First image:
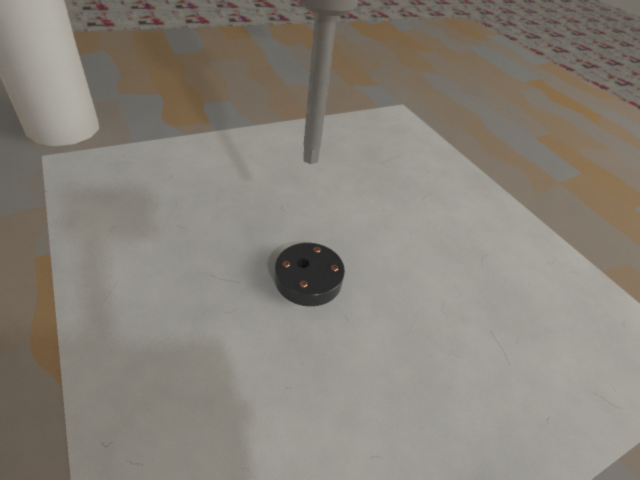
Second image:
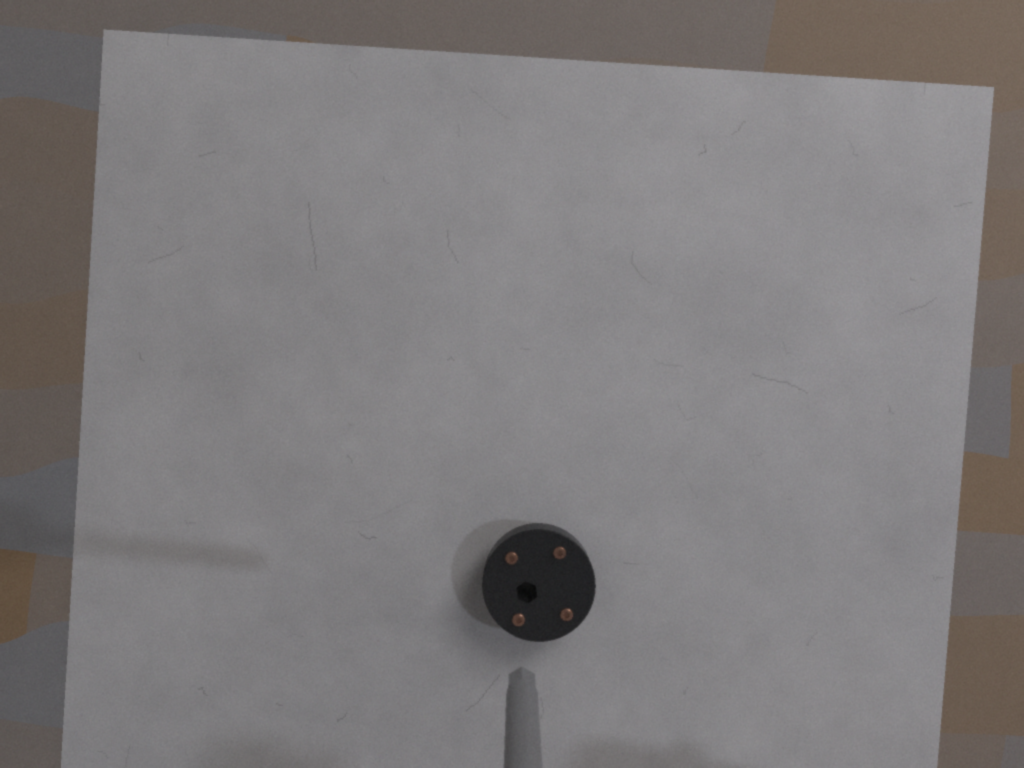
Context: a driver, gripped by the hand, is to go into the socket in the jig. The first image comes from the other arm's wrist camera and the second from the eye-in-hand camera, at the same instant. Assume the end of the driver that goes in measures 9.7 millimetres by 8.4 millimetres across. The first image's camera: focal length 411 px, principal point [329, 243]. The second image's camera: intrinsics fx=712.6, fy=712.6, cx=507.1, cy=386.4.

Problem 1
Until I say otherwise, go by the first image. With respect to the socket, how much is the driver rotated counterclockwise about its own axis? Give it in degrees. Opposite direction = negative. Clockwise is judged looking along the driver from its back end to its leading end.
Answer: -6
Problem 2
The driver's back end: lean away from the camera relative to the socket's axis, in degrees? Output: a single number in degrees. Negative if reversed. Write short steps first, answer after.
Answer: Leading end at [310, 160]
50 mm back along its center line: [319, 74]
If it were straight, that would be at [319, 74]
The difference has a component of 0.0 px away from the camera
At about 0.86 px/mm, that's 0.0 / 0.86 = 0.0 mm
Its back end leans asin(0.0 / 50) = 0° that way
Answer: 0
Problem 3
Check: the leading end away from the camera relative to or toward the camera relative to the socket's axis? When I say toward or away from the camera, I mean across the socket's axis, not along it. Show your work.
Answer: The first image: leading end at [310, 160], socket at [303, 263]
The second image: leading end at [521, 680], socket at [526, 592]
Let g be the gap along the axis, d the offset away from the first image's camera, and s the offset to the right in the first image
s ≈ -2.6 mm
In the first image it looks 59.1 mm out along the axis: 0.67 g + 0.74 d = 59.1
In the second image it looks 26.9 mm out along the axis: 0.3 g - 0.56 d - 0.77 s = 26.9
Solving: g = 86.3 mm, d = 1.8 mm
Answer: away
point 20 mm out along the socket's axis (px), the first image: [305, 243]
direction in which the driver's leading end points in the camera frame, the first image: [-0.12, 0.70, 0.71]
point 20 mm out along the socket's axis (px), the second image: [527, 607]
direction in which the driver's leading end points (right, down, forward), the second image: [0.01, -0.02, 1.00]
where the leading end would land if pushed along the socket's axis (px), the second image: [520, 595]
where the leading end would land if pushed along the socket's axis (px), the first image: [299, 261]
